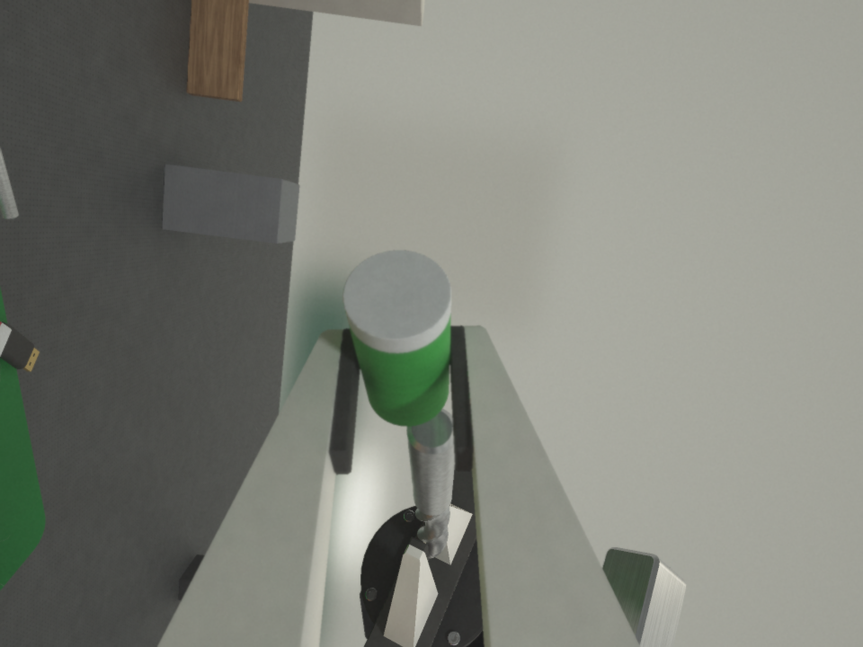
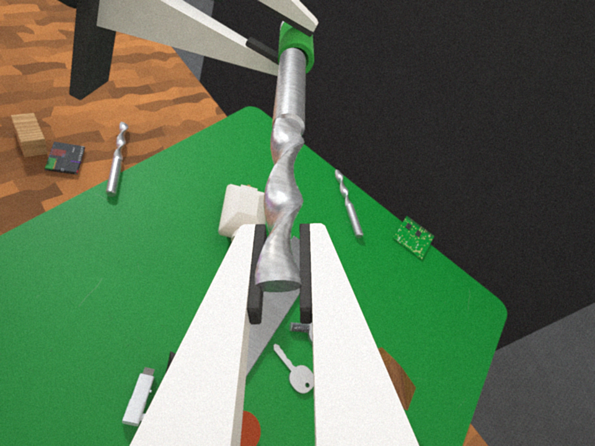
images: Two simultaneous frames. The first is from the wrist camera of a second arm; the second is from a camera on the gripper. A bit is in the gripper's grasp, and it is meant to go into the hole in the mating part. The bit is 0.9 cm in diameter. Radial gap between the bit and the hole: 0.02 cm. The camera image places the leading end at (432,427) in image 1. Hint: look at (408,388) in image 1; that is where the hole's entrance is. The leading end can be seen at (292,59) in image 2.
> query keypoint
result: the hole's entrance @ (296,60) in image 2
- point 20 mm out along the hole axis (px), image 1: (413,433)
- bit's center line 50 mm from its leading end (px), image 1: (432,505)
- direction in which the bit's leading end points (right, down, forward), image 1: [0.00, -0.53, -0.85]
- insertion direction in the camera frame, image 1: [-0.02, -0.52, -0.85]
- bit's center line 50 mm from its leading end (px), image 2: (287,145)
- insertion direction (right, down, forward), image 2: [0.00, -0.72, 0.69]
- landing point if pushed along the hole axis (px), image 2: (293,47)
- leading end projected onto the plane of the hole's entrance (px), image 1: (431,405)
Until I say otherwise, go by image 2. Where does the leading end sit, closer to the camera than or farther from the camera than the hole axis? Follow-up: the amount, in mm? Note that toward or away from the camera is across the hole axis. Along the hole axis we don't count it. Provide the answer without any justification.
closer, 4.6 mm
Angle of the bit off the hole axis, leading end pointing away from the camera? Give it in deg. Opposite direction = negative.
0
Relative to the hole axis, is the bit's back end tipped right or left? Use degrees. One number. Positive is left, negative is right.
1
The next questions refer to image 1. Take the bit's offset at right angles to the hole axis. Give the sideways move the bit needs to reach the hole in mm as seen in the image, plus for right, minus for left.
-3.5 mm
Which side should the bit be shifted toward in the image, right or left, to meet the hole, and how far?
Left, 3.5 mm
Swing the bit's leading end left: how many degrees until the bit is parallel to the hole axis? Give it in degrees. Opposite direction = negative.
1
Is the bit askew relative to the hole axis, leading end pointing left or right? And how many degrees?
right, 1 degree
